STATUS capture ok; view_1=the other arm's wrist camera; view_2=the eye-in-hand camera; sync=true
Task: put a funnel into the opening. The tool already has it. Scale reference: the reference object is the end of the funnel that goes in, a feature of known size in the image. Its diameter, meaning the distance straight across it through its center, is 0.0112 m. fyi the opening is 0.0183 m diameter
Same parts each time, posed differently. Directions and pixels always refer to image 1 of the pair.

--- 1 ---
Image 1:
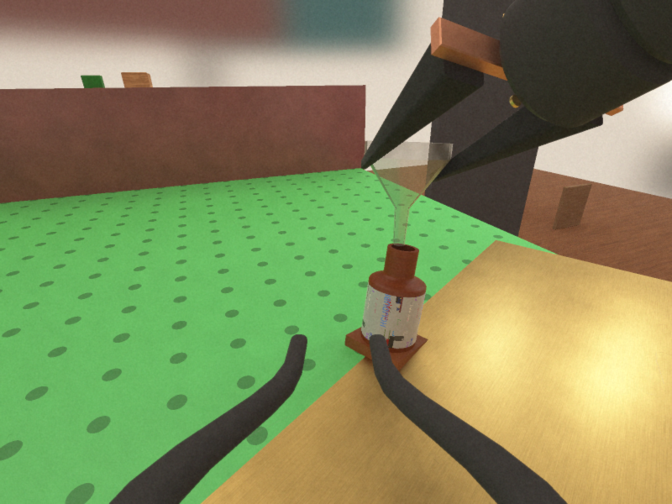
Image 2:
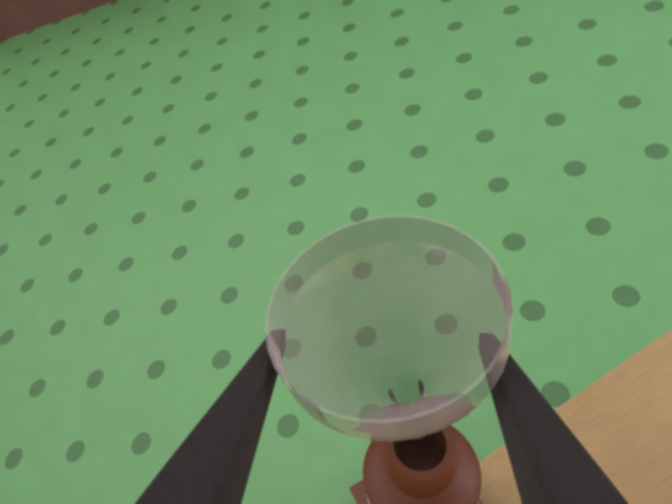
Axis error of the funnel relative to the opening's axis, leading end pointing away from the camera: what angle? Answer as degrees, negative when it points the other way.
3

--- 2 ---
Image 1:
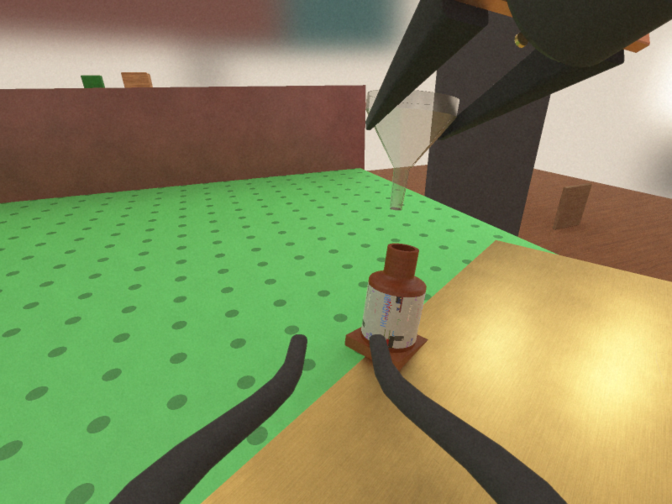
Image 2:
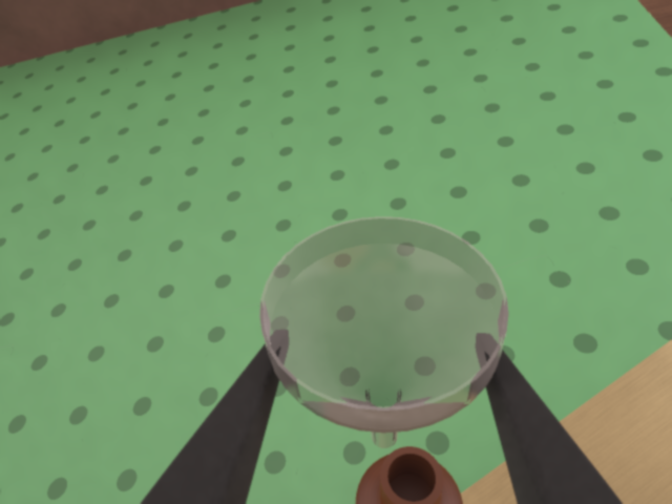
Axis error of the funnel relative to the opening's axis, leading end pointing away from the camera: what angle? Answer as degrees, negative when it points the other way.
1

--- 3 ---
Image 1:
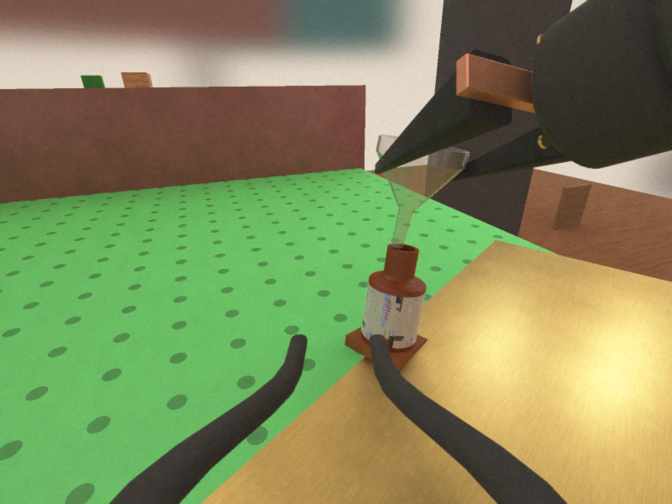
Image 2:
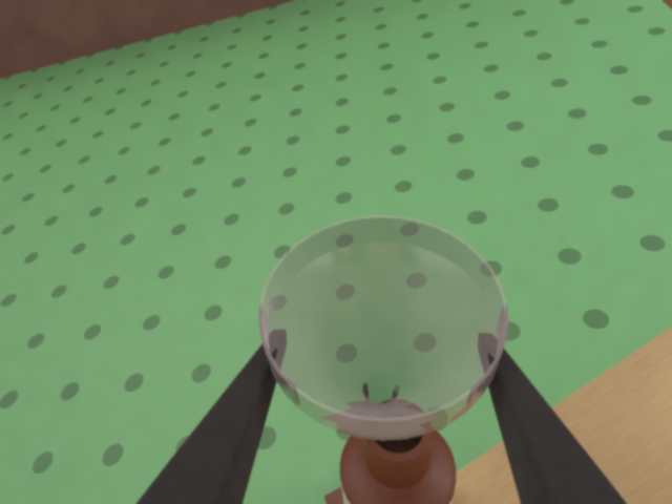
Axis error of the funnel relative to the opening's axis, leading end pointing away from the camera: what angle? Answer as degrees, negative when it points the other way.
5
